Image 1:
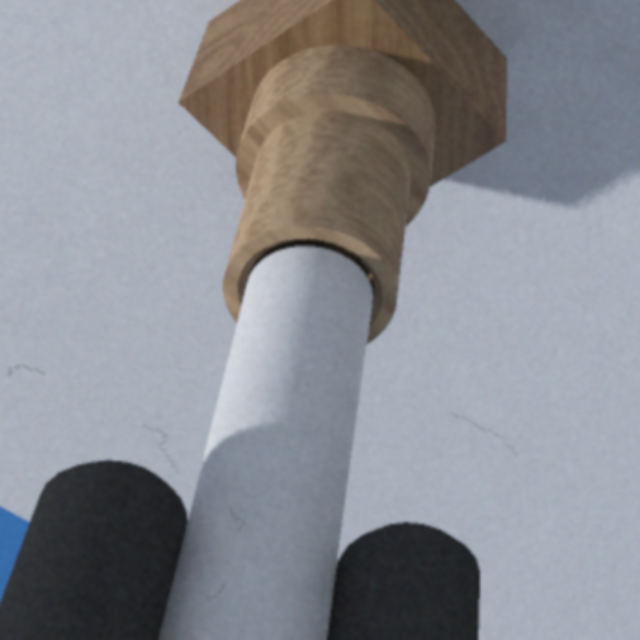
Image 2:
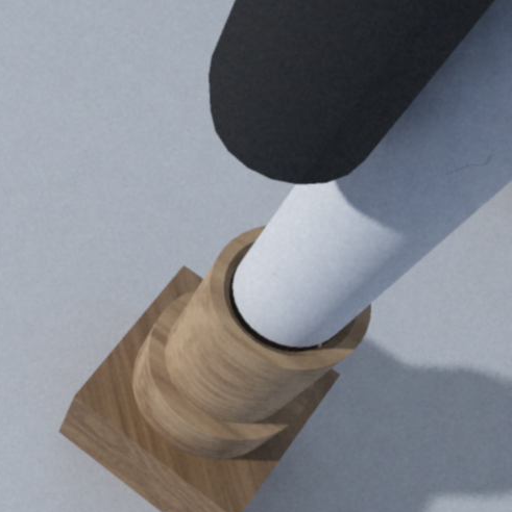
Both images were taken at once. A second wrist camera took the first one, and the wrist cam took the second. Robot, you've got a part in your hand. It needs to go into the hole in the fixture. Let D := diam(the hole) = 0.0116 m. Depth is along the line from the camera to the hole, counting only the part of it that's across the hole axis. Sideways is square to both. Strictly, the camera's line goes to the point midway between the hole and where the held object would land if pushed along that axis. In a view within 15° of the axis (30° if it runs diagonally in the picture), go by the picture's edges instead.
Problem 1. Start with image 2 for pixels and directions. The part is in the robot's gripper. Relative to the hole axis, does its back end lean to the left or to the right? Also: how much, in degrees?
0°
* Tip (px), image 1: [309, 294]
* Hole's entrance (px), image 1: [310, 293]
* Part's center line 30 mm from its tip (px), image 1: [252, 592]
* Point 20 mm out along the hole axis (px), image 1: [275, 475]
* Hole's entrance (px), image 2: [290, 294]
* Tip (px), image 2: [291, 293]
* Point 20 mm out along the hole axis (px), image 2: [401, 172]
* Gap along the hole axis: 0 mm
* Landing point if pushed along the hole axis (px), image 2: [290, 294]
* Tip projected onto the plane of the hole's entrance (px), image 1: [310, 293]
